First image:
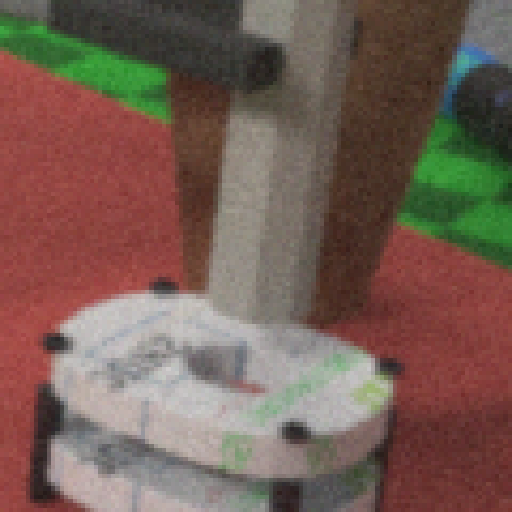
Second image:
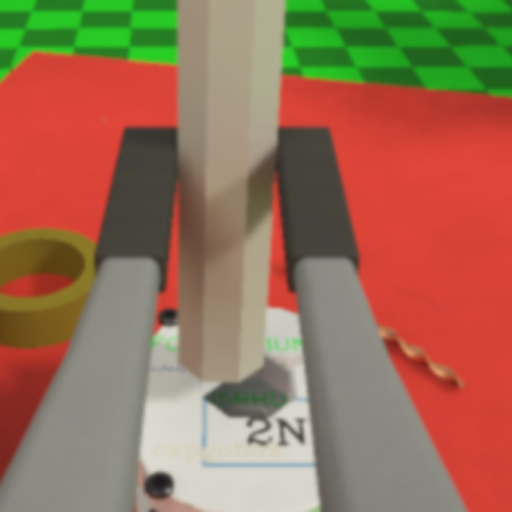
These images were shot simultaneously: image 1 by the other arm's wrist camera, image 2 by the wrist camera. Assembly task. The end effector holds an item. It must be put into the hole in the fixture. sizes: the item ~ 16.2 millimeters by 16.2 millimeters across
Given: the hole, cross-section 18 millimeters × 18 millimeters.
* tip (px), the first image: (258, 304)
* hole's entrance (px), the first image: (242, 365)
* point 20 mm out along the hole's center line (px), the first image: (257, 255)
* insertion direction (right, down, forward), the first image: [-0.15, 0.91, 0.39]
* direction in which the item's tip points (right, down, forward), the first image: [-0.15, 0.91, 0.39]
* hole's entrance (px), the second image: (247, 382)
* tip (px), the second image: (220, 352)
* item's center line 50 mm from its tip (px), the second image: (227, 119)
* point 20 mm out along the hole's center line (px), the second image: (251, 302)
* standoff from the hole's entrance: 9 mm
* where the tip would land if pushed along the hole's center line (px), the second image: (219, 387)
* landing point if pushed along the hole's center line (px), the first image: (251, 352)
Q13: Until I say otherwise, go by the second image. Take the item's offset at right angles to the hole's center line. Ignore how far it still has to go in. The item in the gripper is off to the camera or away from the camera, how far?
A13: To the camera, 2 mm.
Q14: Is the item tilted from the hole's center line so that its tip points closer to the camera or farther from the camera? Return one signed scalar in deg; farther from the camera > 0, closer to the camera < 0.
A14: 0
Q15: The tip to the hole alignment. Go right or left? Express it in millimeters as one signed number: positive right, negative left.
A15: 5
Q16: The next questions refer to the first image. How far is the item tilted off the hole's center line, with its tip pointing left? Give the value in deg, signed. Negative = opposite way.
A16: 0
